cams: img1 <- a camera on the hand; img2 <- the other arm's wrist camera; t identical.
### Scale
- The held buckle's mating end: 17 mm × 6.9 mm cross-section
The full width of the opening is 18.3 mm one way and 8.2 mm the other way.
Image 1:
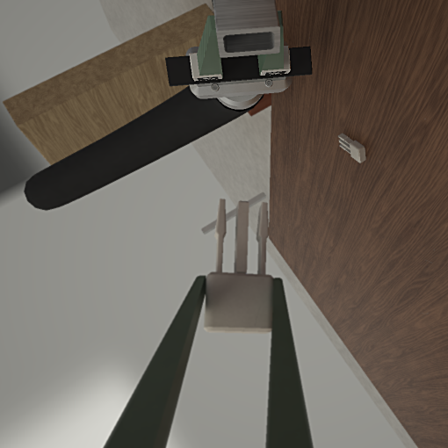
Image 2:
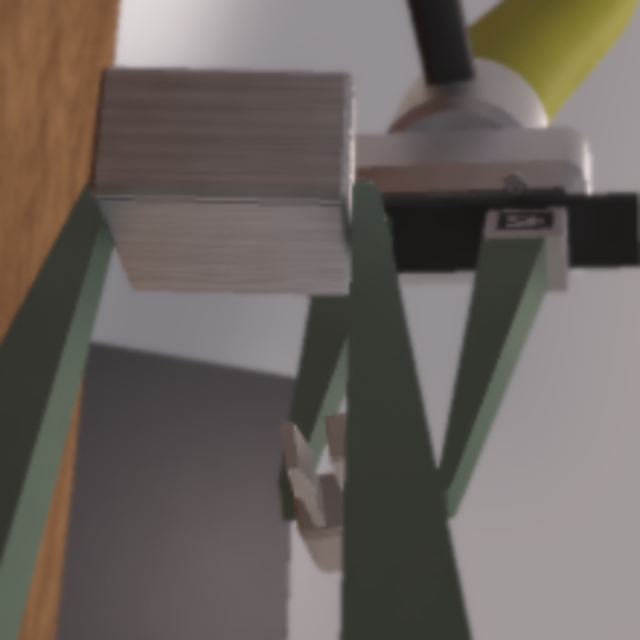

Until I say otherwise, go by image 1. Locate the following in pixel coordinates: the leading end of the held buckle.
x=242, y=204

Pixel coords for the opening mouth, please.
x=249, y=42

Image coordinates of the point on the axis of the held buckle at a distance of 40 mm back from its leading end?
x=238, y=326

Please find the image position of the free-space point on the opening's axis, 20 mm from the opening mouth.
x=255, y=86

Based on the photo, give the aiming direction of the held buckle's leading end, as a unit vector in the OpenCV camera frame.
[0.01, -0.98, 0.21]

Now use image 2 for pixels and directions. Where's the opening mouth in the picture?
x=244, y=235

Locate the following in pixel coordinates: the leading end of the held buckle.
x=338, y=436

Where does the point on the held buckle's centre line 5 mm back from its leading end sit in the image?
x=344, y=449

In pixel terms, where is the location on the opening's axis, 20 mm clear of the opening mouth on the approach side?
x=256, y=296

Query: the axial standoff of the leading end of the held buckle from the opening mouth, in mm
61 mm

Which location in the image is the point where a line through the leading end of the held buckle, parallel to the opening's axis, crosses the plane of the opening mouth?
x=328, y=295

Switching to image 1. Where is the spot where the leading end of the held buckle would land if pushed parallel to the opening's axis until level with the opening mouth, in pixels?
x=226, y=57

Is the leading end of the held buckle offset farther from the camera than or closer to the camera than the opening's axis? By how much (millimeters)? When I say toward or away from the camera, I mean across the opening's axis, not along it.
farther, 6 mm

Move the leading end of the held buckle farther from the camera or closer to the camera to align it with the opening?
closer

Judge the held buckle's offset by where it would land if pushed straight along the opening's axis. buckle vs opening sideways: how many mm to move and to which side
9 mm, right

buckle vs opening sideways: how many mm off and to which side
9 mm, left

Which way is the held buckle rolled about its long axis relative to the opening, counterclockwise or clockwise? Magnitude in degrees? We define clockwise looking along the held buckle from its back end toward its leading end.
clockwise, 10 degrees

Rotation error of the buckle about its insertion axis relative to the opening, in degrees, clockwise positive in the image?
+10

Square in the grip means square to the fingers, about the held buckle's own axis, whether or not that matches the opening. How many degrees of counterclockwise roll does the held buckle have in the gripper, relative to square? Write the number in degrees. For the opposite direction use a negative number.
-11

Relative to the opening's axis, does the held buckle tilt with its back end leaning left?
yes

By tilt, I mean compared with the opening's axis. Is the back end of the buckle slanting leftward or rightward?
It slants leftward.

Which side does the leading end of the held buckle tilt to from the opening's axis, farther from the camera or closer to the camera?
closer

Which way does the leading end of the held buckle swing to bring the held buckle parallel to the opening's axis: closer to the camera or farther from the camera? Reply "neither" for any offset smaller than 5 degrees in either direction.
farther

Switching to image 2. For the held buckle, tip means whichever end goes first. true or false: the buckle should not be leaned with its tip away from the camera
true

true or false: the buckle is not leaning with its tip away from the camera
false

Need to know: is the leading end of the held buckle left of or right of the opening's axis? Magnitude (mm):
right, 8 mm
